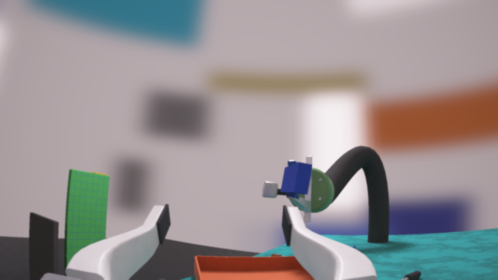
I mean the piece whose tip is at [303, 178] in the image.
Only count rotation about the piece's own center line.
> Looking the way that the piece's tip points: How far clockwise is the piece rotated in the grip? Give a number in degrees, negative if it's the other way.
-7.1
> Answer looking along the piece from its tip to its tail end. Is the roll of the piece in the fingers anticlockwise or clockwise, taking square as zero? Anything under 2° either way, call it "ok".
clockwise
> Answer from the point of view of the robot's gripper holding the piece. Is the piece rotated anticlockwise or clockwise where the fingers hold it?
anticlockwise
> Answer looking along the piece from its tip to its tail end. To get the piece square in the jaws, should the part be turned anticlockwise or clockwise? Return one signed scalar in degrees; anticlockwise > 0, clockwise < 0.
7.1
